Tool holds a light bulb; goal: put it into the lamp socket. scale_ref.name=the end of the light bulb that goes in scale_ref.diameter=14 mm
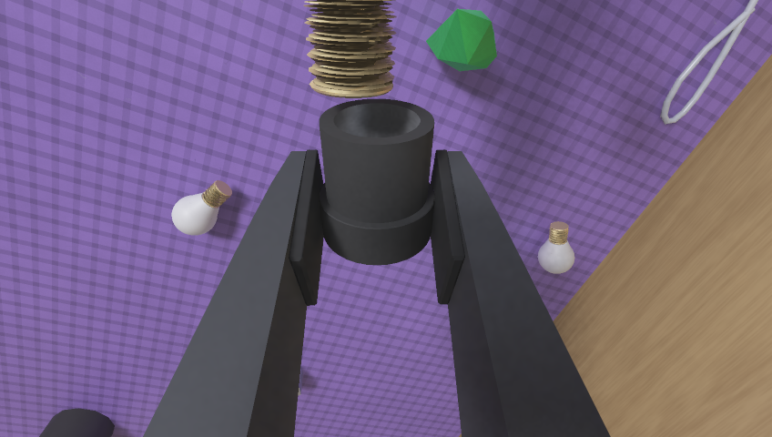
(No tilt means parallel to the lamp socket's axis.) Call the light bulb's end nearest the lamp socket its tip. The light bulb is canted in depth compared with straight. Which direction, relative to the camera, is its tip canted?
Toward the camera
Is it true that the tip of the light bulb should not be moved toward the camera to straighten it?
Yes
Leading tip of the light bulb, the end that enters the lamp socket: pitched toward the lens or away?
Toward the lens
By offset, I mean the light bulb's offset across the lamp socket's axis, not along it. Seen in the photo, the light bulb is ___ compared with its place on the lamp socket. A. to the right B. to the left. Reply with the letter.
B
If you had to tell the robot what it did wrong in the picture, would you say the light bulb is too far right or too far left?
I'd say it's too far left.
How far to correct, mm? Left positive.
-4 mm
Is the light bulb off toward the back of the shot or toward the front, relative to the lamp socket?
Toward the back
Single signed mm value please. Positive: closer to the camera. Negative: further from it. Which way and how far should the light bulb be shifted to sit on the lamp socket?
1
